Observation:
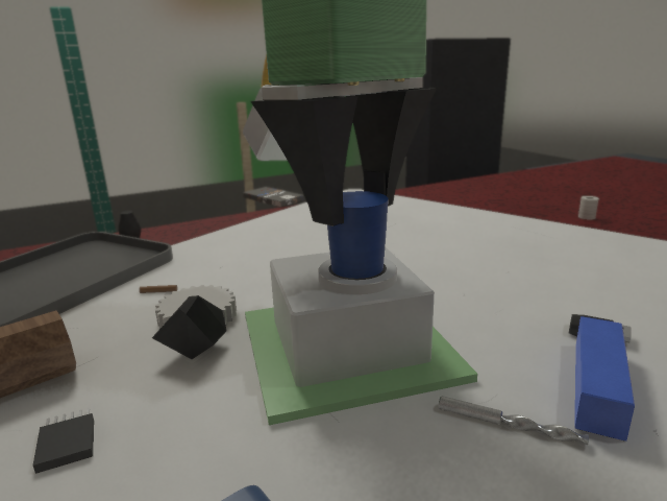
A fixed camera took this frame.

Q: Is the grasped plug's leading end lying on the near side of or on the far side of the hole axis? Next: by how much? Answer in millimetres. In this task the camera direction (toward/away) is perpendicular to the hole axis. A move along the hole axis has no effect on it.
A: 0.0 mm
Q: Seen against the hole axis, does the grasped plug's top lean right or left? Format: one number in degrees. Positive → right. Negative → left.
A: 0
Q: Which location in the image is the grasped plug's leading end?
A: (357, 267)
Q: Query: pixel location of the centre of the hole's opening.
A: (357, 268)
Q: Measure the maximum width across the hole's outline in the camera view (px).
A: 58
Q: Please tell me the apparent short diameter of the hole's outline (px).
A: 23
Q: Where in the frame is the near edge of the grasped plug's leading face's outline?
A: (357, 278)
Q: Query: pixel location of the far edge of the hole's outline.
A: (357, 257)
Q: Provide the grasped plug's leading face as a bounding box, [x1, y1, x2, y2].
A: [331, 258, 383, 278]
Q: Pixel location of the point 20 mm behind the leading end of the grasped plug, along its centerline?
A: (356, 232)
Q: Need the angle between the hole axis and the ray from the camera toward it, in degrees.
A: 67
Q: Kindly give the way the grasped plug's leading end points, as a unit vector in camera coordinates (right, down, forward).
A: [0.03, 0.93, 0.36]
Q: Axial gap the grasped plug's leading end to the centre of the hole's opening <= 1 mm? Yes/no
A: yes
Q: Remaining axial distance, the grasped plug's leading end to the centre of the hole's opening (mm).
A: 0.2 mm
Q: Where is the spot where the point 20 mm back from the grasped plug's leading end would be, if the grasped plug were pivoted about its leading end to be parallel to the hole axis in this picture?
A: (356, 232)
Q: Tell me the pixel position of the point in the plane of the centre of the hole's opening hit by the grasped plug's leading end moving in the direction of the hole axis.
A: (357, 268)
